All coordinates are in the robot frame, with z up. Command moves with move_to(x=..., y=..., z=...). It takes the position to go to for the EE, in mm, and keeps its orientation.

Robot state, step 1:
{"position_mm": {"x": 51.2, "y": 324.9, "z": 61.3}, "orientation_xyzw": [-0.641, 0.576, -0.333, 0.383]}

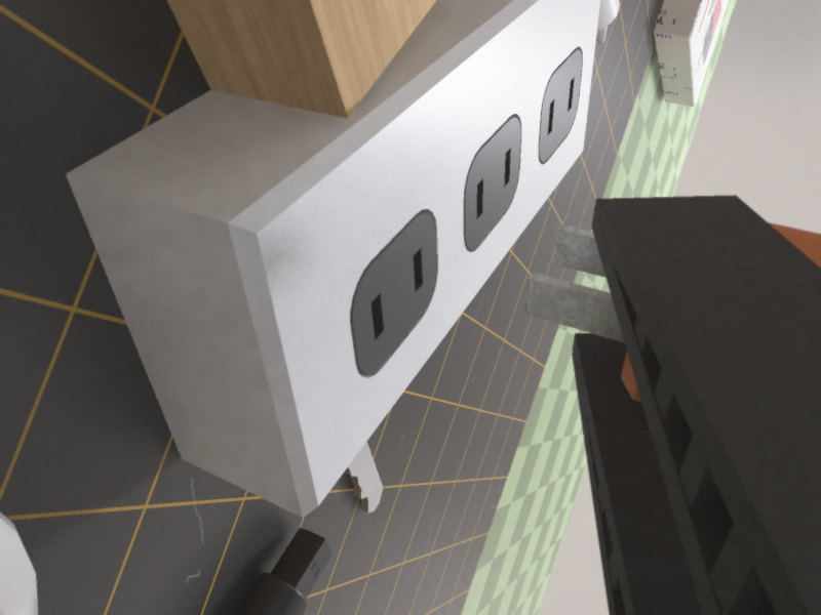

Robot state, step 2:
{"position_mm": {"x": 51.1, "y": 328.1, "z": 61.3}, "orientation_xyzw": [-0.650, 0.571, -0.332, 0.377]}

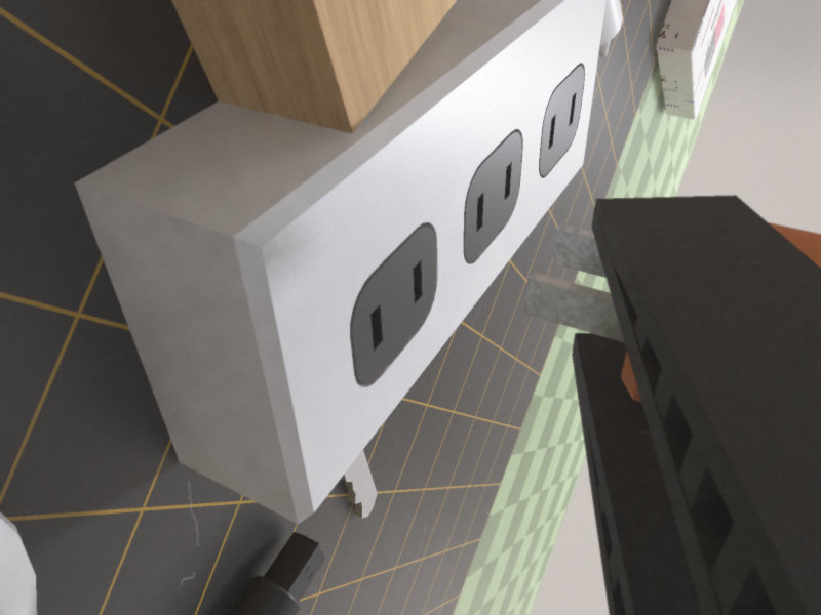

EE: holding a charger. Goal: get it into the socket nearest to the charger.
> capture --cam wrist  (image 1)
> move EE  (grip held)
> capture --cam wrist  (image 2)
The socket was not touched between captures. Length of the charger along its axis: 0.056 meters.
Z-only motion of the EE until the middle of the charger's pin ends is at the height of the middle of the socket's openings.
move_to(x=51.1, y=328.1, z=40.4)
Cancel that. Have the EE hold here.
move_to(x=51.1, y=328.1, z=61.3)
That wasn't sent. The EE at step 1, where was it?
{"x": 51.2, "y": 324.9, "z": 61.3}
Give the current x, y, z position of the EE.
{"x": 51.1, "y": 328.1, "z": 61.3}
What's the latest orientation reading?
[-0.650, 0.571, -0.332, 0.377]
